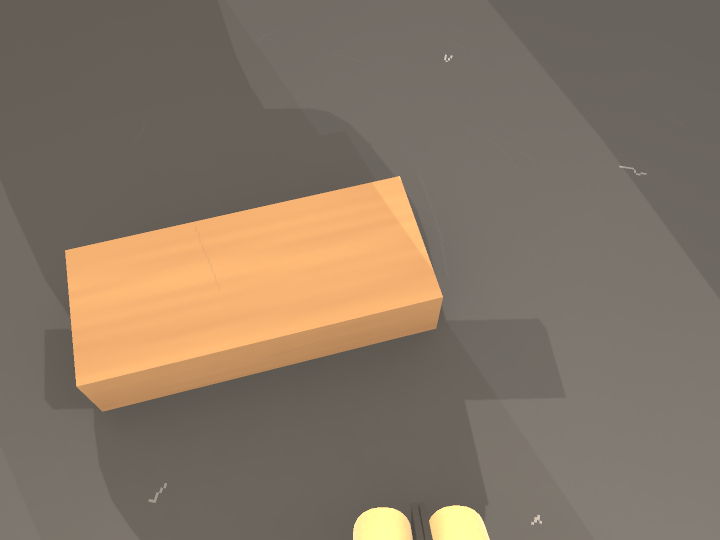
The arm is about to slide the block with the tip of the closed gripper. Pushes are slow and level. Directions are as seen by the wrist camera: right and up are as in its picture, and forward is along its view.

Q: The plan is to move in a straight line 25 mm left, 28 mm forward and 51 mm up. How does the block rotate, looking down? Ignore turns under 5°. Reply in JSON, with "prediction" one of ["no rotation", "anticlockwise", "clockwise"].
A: {"prediction": "anticlockwise"}
